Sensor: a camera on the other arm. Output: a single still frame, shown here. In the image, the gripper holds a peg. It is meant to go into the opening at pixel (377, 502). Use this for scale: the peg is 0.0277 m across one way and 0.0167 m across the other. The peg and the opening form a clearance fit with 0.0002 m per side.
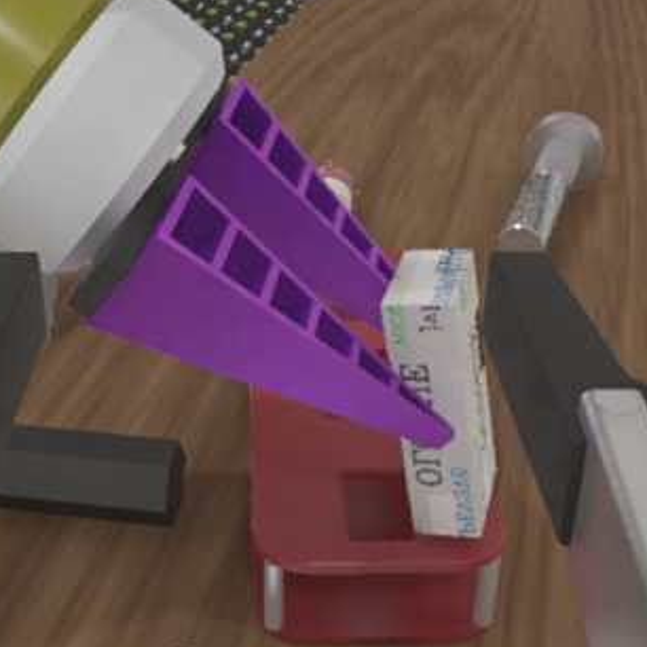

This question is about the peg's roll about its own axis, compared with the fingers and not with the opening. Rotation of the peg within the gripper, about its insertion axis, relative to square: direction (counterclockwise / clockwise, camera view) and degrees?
clockwise, 7°
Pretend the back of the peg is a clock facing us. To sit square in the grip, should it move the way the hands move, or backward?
It should move backward, 7°.
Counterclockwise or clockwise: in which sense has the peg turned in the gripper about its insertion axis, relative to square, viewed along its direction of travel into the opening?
Clockwise
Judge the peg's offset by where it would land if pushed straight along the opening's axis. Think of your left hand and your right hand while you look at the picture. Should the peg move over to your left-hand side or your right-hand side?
It should move over to the left-hand side.
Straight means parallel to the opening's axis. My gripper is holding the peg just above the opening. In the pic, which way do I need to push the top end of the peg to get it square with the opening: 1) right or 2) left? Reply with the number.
1
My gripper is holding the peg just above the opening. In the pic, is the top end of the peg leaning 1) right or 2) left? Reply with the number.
2
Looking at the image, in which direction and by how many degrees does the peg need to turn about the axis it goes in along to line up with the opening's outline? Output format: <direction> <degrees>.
counterclockwise 19
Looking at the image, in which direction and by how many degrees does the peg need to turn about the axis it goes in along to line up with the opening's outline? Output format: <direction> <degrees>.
counterclockwise 19
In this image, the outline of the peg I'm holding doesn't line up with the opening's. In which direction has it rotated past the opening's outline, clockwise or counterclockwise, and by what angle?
Clockwise, 19°.
